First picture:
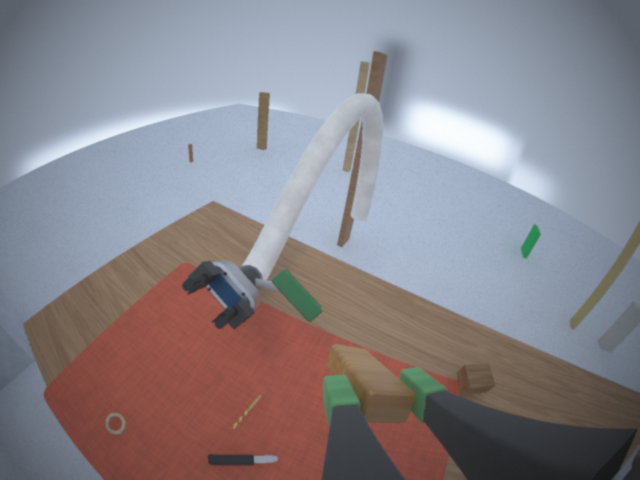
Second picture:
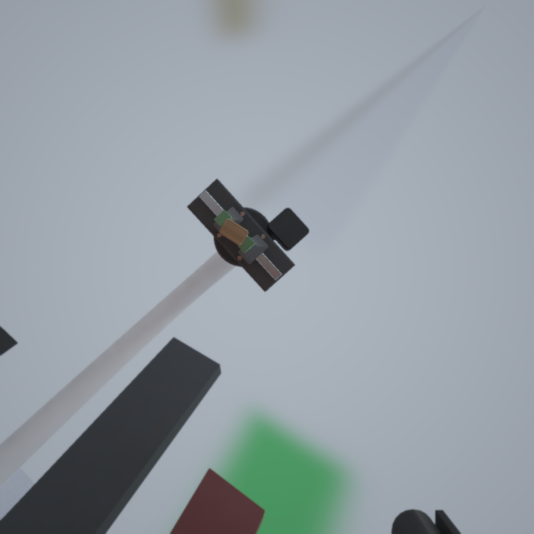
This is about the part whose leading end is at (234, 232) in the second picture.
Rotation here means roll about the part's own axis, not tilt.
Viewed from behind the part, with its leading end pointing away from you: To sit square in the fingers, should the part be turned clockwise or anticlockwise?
anticlockwise
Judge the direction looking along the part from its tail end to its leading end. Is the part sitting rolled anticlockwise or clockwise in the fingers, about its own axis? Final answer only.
clockwise
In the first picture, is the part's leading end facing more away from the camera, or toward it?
away
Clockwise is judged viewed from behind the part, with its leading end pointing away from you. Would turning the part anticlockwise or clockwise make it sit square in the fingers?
anticlockwise
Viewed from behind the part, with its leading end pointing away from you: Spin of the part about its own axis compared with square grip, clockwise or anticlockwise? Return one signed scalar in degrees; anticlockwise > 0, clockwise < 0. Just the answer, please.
-15
